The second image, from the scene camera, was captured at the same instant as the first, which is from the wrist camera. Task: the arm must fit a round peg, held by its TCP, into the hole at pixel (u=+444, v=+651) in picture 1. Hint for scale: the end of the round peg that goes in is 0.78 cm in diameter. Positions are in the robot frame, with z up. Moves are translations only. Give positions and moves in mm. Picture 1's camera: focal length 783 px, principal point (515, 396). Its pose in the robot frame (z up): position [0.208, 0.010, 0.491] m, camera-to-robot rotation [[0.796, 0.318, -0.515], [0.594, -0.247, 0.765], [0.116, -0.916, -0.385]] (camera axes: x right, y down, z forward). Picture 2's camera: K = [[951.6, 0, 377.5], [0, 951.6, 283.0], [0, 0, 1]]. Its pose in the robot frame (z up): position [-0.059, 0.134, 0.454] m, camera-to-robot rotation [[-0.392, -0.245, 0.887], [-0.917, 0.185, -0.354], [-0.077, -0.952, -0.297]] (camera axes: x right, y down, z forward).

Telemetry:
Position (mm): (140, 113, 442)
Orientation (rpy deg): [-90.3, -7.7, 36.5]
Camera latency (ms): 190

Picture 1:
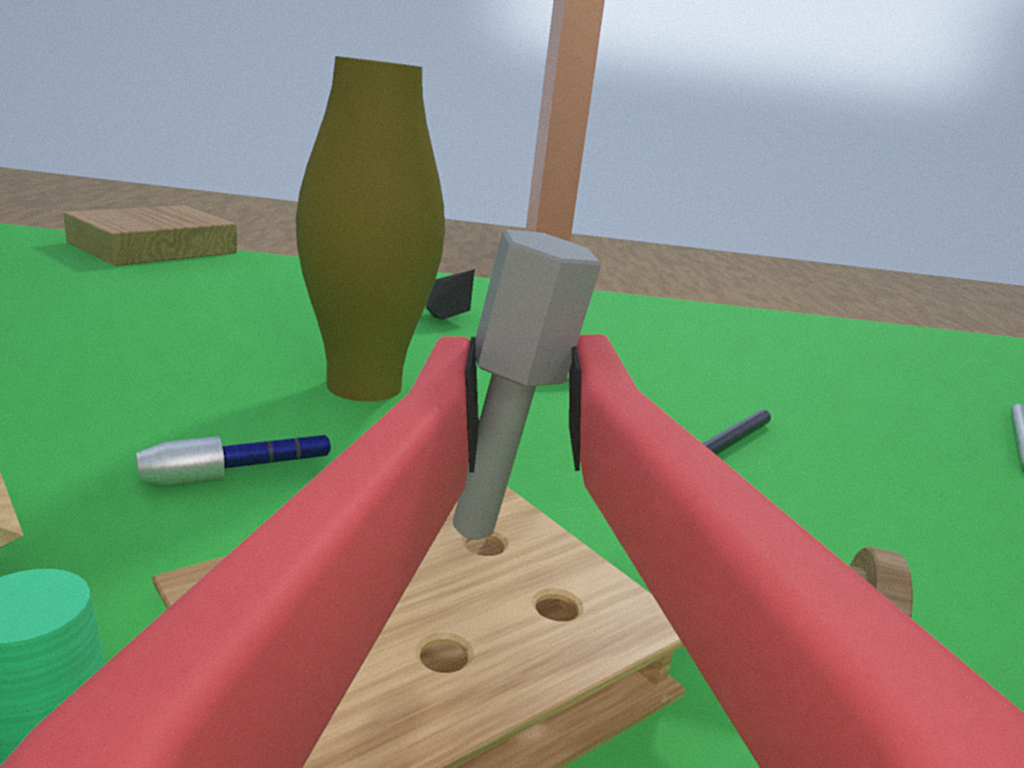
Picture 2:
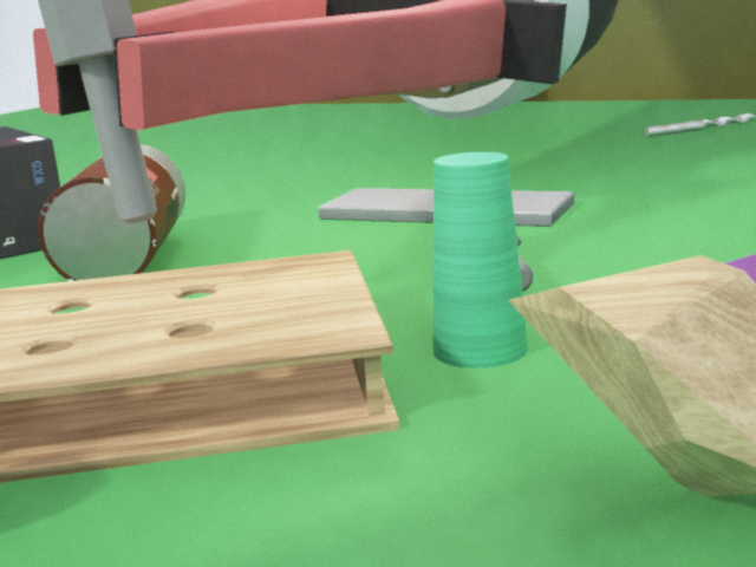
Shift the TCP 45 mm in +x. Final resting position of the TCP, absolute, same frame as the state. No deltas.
(185, 113, 442)
